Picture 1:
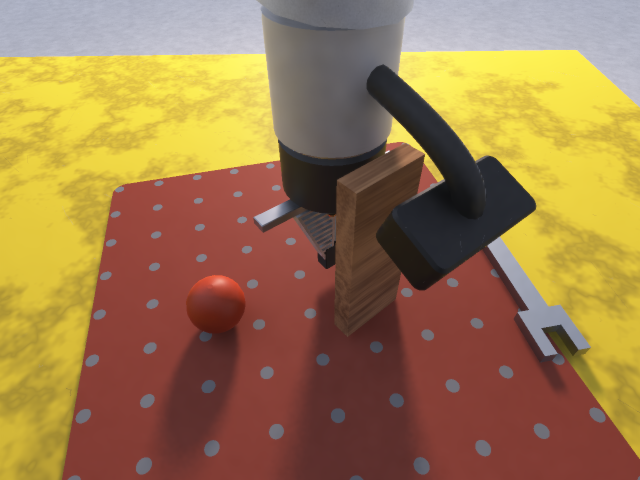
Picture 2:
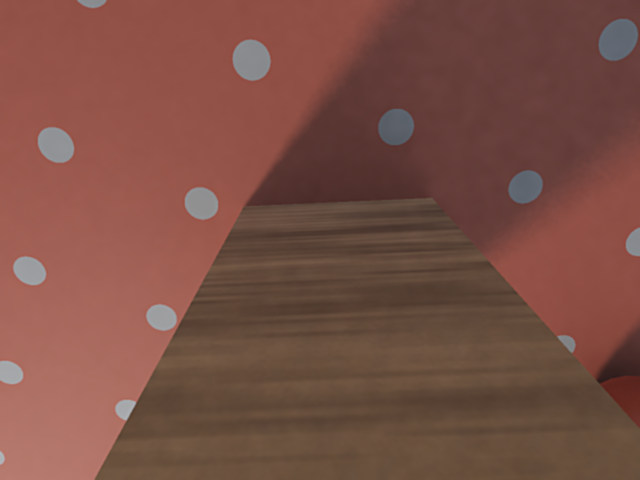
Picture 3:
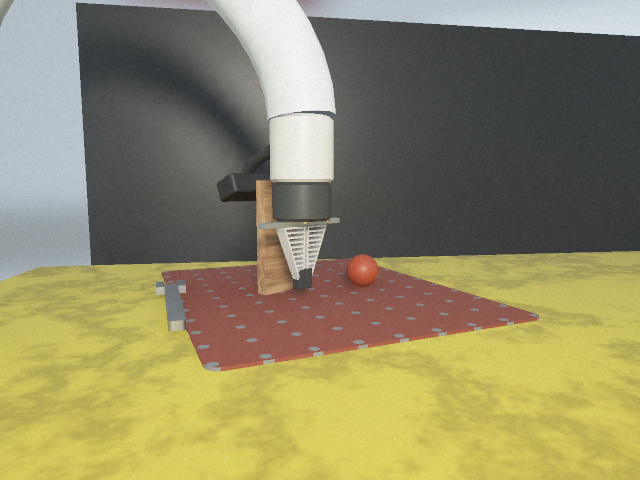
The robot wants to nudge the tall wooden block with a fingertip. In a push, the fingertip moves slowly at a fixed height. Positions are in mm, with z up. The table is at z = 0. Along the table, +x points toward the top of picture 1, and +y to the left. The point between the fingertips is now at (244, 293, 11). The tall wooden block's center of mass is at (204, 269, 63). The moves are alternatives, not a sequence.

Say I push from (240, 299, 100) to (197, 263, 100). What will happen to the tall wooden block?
It starts to tip over.

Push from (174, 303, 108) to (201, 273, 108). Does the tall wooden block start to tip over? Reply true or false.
true

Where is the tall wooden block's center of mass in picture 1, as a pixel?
(372, 252)

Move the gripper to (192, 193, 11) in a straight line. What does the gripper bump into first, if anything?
The tall wooden block

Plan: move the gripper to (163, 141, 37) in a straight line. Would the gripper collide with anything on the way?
Yes.
